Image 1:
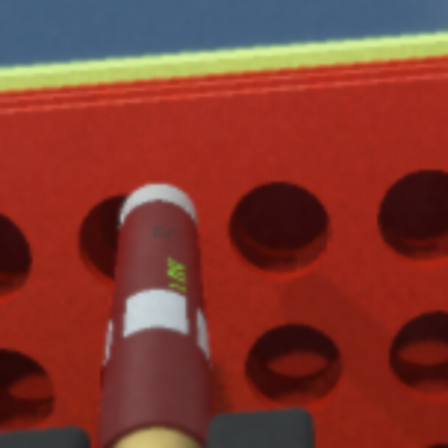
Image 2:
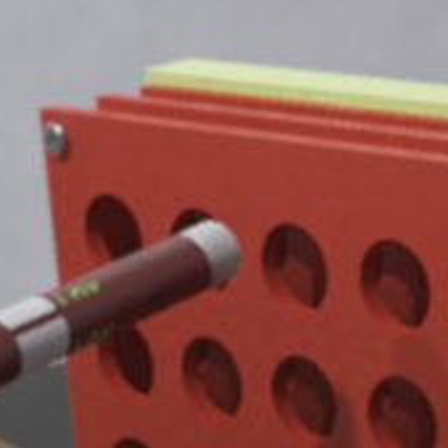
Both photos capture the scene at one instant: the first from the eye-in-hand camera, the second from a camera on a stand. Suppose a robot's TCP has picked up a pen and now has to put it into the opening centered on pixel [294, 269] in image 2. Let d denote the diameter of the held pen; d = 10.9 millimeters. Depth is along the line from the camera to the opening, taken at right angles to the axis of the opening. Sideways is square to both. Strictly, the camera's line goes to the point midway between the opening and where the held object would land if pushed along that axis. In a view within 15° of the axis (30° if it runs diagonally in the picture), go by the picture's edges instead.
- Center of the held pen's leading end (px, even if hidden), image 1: [159, 217]
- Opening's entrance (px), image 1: [130, 244]
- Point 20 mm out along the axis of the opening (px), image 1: [110, 277]
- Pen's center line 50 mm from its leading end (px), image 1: [157, 351]
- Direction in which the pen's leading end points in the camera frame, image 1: [-0.17, -0.34, 0.92]
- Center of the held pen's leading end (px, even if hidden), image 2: [220, 250]
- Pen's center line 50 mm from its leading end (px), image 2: [24, 338]
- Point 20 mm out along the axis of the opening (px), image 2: [217, 292]
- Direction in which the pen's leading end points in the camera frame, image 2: [0.56, -0.39, 0.73]
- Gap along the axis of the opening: 28 mm
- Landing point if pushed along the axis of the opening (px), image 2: [328, 219]
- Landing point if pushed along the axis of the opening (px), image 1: [180, 178]
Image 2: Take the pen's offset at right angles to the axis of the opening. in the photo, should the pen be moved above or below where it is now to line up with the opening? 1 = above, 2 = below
2
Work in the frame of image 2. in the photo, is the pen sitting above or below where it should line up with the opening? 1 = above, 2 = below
1
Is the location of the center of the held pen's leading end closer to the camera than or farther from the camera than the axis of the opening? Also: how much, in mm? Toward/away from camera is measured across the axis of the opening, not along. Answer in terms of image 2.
Closer, 13 mm
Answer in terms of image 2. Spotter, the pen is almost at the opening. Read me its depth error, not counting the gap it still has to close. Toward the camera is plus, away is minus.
+13 mm
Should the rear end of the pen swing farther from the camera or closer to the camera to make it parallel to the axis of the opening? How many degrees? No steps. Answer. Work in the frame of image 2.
Farther, 5 deg
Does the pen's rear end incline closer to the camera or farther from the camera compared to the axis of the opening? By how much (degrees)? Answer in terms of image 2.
Closer, 5 deg
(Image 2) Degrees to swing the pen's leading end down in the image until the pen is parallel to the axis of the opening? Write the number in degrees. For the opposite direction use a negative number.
6
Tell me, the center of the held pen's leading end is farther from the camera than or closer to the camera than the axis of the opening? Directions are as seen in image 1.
Closer
